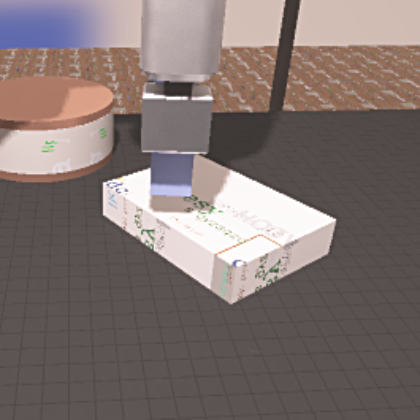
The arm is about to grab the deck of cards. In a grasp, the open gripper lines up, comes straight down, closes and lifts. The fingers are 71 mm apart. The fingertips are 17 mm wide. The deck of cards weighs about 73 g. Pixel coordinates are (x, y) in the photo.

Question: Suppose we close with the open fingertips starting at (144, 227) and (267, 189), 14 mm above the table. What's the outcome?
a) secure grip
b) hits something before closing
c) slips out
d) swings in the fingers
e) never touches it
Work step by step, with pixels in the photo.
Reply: Way in: clear.
The fingers overlap it by 3 mm from their tips.
Width at the pads: 62 mm
Once gripped, the pads press on it about 5° from head-on.
Weight: about 73 g
Center of mass: (211, 217), 0 mm horizontally from the middle of where it's gripped
The pads can hold that.
Answer: a
